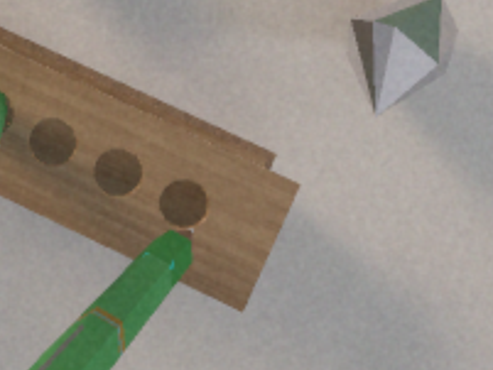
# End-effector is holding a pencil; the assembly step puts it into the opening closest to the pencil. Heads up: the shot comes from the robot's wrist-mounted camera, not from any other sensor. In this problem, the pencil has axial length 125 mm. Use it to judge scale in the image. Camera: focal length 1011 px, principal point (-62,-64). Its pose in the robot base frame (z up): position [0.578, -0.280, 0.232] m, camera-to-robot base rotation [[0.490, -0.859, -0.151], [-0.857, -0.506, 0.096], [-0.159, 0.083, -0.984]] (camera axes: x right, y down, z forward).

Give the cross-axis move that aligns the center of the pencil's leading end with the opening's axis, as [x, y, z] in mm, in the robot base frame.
[2.4, 1.3, -0.4]
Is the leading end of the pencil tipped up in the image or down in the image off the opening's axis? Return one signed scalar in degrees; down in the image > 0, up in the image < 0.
-1
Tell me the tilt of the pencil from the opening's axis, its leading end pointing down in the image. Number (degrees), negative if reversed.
-1
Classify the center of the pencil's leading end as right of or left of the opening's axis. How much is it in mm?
0 mm
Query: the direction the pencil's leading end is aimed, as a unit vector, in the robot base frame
[0.04, -0.29, -0.95]
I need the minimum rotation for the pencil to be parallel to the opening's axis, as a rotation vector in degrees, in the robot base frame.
[16, 10, -2]
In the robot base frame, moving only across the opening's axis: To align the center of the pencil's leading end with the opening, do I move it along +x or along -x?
+x
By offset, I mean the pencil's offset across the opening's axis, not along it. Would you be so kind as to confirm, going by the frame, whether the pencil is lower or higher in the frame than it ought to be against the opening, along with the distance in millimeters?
Lower, 3 mm
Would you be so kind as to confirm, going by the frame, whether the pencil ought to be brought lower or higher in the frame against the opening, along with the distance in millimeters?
Higher, 3 mm
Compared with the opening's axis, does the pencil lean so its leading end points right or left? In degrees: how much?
right, 19°
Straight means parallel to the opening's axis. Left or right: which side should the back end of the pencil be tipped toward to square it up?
Right
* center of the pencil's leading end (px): (191,229)
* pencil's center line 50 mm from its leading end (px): (122,309)
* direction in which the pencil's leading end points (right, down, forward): [0.42, 0.04, 0.91]
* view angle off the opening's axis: 14°
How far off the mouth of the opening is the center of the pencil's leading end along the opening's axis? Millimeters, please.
Hard to tell when looking along the axis: about 4 to 26 mm. A side view would settle it.
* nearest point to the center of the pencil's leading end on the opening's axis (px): (191,215)
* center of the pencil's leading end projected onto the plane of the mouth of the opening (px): (184,218)
